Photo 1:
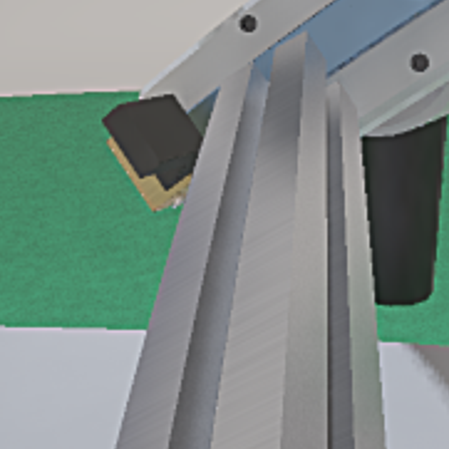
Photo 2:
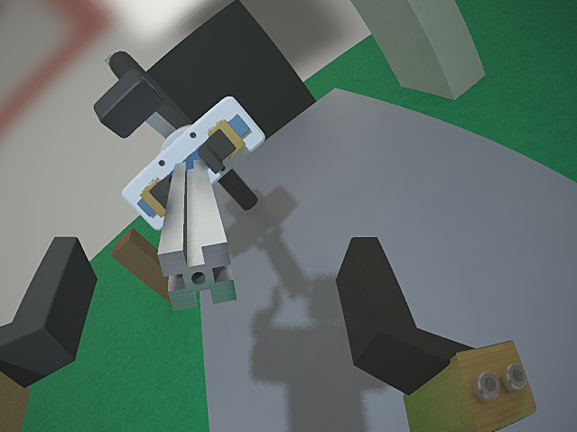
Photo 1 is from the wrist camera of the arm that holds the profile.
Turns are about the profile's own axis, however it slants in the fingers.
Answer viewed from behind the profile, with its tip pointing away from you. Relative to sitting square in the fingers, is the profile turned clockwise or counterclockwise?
Counterclockwise
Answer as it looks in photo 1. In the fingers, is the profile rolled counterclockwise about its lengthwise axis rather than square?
Yes
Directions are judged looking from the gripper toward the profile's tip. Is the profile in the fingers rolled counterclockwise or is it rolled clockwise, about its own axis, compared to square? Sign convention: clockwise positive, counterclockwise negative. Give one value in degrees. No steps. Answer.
-32
